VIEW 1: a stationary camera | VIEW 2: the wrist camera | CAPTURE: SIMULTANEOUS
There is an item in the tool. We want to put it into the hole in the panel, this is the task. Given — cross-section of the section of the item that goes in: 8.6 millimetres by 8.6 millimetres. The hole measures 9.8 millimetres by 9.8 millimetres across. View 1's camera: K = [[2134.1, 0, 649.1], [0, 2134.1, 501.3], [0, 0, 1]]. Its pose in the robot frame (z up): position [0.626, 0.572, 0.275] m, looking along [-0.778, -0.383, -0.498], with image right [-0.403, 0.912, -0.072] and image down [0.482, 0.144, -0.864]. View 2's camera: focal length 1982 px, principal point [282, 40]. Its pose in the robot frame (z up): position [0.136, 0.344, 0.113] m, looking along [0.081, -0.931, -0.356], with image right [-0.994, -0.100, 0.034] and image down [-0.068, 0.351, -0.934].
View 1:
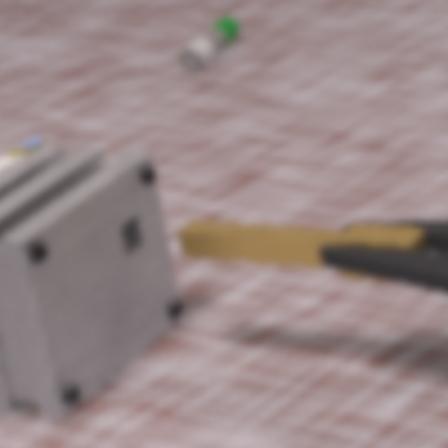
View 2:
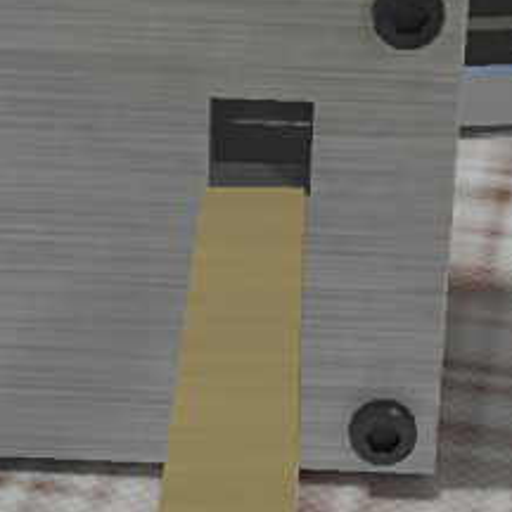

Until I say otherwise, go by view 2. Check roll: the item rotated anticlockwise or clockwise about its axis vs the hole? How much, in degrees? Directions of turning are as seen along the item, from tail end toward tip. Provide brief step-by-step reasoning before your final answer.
Across its tip, its midline runs from [203, 230] to [303, 232]
Matched to the hole, that would run from [203, 229] to [303, 233]
So it's rolled about 2° anticlockwise
Final answer: anticlockwise, 2 degrees
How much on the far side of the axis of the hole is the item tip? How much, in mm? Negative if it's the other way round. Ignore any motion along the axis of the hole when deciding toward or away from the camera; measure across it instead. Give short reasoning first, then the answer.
View 2: tip at [253, 231], hole at [260, 147]
View 1: tip at [186, 238], hole at [131, 235]
Let g be the gap along the axis, d the offset away from view 2's camera, and s the offset to the right in view 2
s ≈ 0.0 mm
In view 2 it looks 7.2 mm out along the axis: 0.41 g + 0.91 d = 7.2
In view 1 it looks 15.8 mm out along the axis: 0.84 g + 0.21 d + 0.5 s = 15.8
Solving: g = 19.0 mm, d = -0.6 mm
Final answer: -0.6
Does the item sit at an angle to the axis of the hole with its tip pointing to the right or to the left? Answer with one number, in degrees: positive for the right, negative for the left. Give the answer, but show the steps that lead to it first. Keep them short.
Tip at [253, 231]
30 mm back along its center line: [238, 418]
If it were straight, that would be at [238, 418]
The difference has a component of 0.0 px to the left
At about 13.98 px/mm, that's 0.0 / 13.98 = 0.0 mm
Its tail end leans asin(0.0 / 30) = 0° that way
Final answer: 0
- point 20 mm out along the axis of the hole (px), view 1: [189, 240]
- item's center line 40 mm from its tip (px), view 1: [306, 247]
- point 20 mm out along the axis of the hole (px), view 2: [252, 242]
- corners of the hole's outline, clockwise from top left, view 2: [209, 97], [314, 101], [310, 196], [207, 192]
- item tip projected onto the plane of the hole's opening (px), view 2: [260, 142]
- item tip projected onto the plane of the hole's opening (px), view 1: [131, 234]
